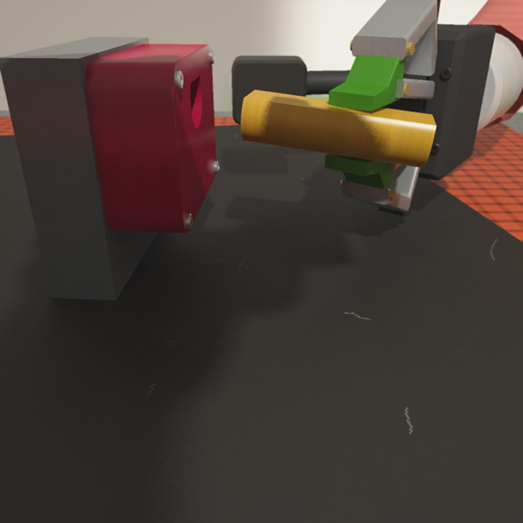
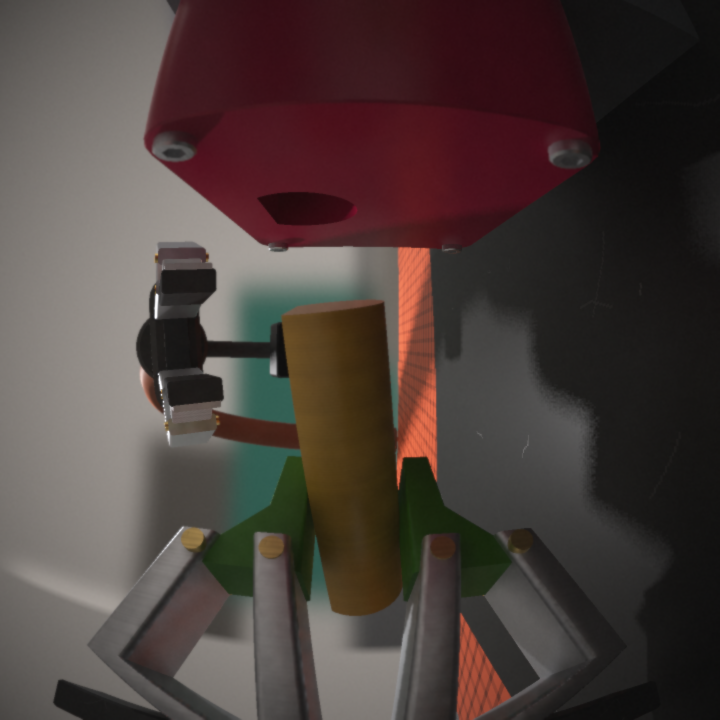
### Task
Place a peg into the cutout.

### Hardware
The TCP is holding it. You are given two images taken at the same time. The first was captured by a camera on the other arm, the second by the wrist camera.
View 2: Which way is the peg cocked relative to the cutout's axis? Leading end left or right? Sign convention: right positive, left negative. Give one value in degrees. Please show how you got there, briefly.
Leading end at (324, 306)
50 mm back along its center line: (349, 520)
If it were straight, that would be at (327, 536)
The difference has a component of 24.6 px right
At about 4.34 px/mm, that's 24.6 / 4.34 = 5.7 mm
Its rear end leans asin(5.7 / 50) = 7° that way, so its leading end points left
Answer: -7
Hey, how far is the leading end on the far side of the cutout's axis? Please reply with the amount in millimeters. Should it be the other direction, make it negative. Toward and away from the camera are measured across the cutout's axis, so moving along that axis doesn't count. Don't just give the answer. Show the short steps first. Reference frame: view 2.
View 2: leading end at (324, 306), cutout at (300, 211)
View 1: leading end at (248, 110), cutout at (196, 97)
Let g be the gap along the axis, d the offset away from view 2's camera, and s the offset to the right in view 2
s ≈ 5.2 mm
In view 2 it looks 18.5 mm out along the axis: 0.96 g + 0.3 d - 0.01 s = 18.5
In view 1 it looks 20.7 mm out along the axis: 0.98 g - 0.19 d + 0.01 s = 20.7
Solving: g = 20.4 mm, d = -3.4 mm
Answer: -3.4
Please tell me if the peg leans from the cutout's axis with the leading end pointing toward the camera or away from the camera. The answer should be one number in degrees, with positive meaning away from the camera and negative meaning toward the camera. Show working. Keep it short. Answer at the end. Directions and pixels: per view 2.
Leading end at (324, 306)
50 mm back along its center line: (349, 520)
If it were straight, that would be at (327, 536)
The difference has a component of 12.9 px away from the camera
At about 2.14 px/mm, that's 12.9 / 2.14 = 6.0 mm
Its rear end leans asin(6.0 / 50) = 7° that way, so its leading end points toward the camera
Answer: -7
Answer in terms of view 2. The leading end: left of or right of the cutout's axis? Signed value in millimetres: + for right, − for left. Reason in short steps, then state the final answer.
Leading end at (324, 306), cutout at (300, 211)
Gap along the axis ≈ 20.4 mm
Pushed straight in, it lands at (325, 206)
Its miss has a component of 25.4 px right
Scale that way ≈ 4.87 px/mm
Offset = 25.4 / 4.87 = 5.2 mm
Answer: 5.2
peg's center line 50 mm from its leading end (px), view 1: (371, 128)
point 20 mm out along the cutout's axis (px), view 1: (246, 97)
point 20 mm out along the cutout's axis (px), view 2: (298, 305)
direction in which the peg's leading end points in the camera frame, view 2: [-0.09, -0.97, -0.22]
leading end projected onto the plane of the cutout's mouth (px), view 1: (198, 110)
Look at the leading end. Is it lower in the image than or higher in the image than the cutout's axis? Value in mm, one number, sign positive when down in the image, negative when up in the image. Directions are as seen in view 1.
5.0
